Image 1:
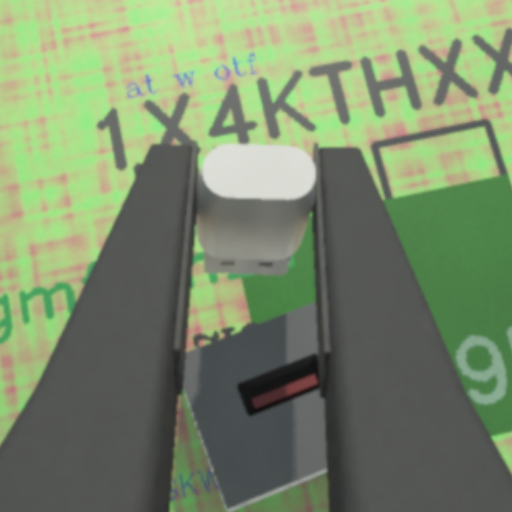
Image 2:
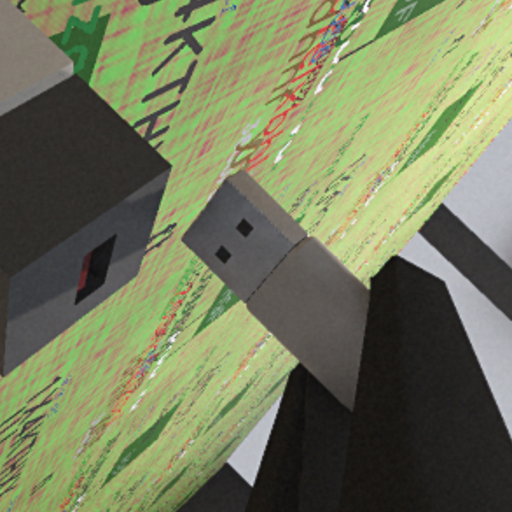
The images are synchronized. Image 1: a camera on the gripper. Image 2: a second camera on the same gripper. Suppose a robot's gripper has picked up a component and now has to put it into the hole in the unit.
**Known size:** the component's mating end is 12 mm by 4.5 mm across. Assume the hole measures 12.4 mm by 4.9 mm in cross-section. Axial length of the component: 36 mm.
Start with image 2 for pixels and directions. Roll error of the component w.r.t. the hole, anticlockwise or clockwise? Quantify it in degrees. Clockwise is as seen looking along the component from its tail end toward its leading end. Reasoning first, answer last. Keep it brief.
Across its leading end, its midline runs from (188, 234) to (234, 172)
Matched to the hole, that would run from (199, 226) to (223, 179)
So it's rolled about 22° clockwise
So: 22° clockwise

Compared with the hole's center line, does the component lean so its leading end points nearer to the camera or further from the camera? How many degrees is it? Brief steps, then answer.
If it were straight, the component would be seen about 75° from end-on
It's seen about 79° from end-on
Its tail end leans 79 - 75 = 4° further from the camera, so its leading end points nearer to the camera
So: 4° nearer

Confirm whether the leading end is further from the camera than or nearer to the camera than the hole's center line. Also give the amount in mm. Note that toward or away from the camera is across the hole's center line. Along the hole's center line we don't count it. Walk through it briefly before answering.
Leading end at (210, 204), hole at (94, 270)
Gap along the axis ≈ 1.5 mm
Pushed straight in, it lands at (202, 196)
Its miss has a component of 23.5 px further from the camera
Scale that way ≈ 2.32 px/mm
Offset = 23.5 / 2.32 = 10.1 mm
So: 10.1 mm further

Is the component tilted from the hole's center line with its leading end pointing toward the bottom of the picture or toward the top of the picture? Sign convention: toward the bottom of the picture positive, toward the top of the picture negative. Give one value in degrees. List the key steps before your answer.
Leading end at (210, 204)
20 mm back along its center line: (322, 314)
If it were straight, that would be at (323, 312)
The difference has a component of 1.7 px toward the bottom of the picture
At about 7.83 px/mm, that's 1.7 / 7.83 = 0.2 mm
Its tail end leans asin(0.2 / 20) = 1° that way, so its leading end points toward the top of the picture
So: -1
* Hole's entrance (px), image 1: (282, 384)
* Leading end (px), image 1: (245, 259)
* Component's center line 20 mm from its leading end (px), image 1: (252, 216)
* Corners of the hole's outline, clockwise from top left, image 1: (235, 384), (316, 352), (329, 384), (248, 417)
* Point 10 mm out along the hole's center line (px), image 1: (285, 375)
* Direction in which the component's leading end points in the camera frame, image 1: [-0.05, 0.37, 0.93]
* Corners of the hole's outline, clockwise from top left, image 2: (84, 256), (117, 232), (104, 283), (73, 306)
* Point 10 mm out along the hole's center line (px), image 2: (156, 330)
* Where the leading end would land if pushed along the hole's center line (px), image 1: (245, 261)
